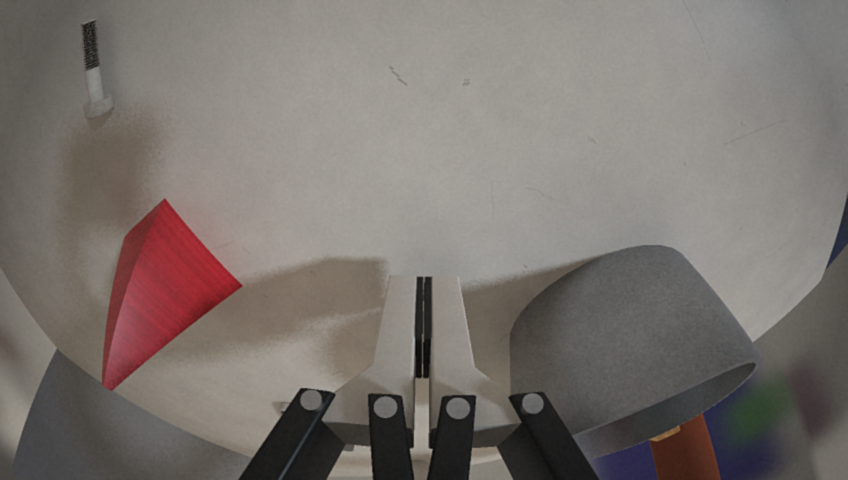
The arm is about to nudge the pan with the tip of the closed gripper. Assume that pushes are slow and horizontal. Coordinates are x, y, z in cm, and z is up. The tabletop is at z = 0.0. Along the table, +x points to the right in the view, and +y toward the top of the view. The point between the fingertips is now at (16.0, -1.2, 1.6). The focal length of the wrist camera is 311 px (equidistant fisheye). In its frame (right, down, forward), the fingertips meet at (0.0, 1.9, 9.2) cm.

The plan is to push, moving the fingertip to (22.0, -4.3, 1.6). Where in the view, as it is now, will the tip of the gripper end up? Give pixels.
(572, 344)

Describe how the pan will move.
It slides along with almost no turn.

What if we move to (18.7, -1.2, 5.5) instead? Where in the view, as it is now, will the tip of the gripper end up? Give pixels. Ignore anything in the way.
(536, 425)

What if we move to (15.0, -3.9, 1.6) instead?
(398, 346)

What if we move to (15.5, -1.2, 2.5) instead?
(407, 326)
